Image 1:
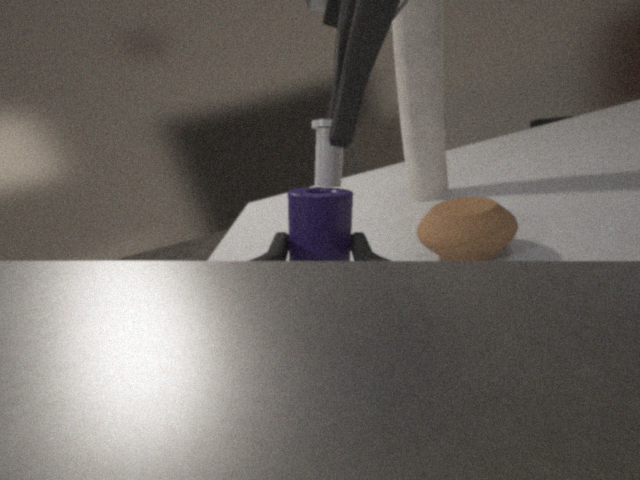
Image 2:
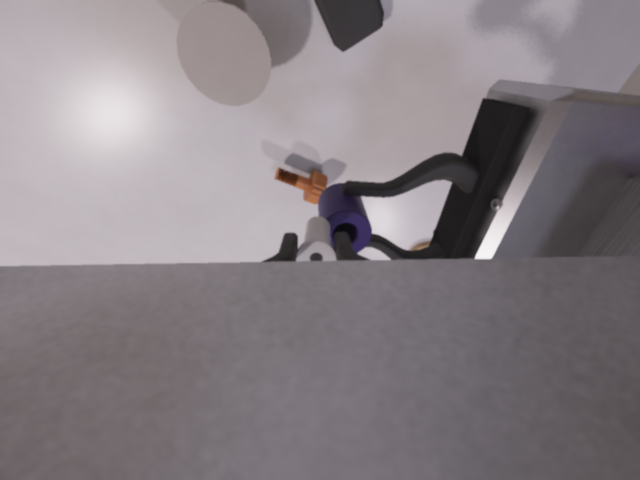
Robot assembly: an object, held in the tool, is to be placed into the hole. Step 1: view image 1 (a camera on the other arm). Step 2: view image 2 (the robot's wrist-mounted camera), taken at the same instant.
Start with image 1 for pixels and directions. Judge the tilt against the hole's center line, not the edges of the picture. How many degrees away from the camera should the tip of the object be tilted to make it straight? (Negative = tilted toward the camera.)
2°
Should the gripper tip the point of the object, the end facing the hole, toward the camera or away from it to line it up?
Away from it
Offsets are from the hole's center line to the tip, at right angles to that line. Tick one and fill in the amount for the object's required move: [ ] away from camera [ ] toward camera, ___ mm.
Toward camera, 12 mm
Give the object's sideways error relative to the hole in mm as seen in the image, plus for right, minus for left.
+3 mm
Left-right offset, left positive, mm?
-3 mm
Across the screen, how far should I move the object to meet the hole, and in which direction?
3 mm to the left
